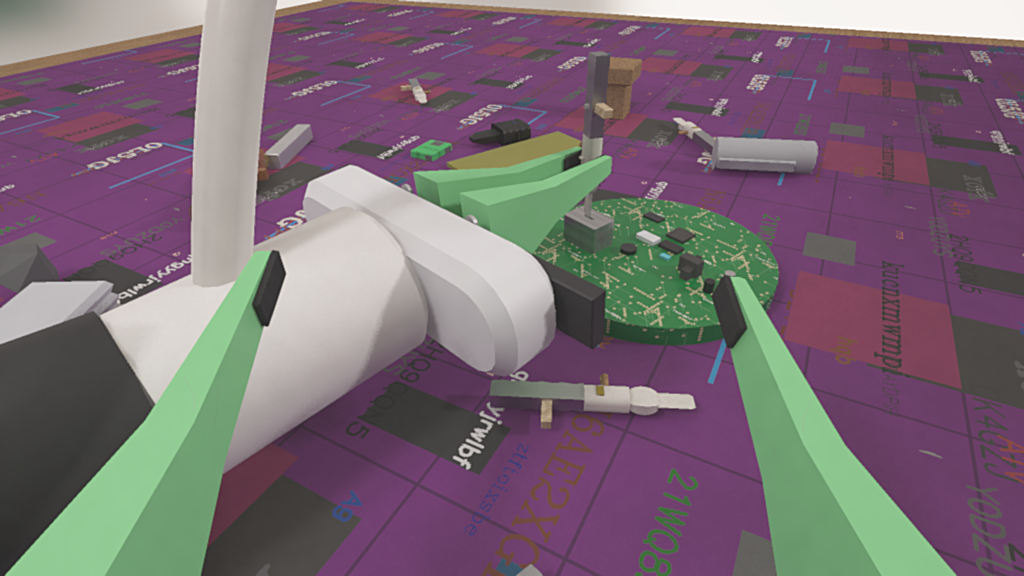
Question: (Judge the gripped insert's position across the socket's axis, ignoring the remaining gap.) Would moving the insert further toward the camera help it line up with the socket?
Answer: No
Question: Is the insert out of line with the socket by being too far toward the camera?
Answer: Yes
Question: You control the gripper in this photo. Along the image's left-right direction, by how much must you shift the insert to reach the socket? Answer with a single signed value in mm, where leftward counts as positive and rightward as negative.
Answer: -1.1 mm
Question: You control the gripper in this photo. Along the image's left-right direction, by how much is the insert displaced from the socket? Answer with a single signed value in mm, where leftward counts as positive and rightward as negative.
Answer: +1.1 mm
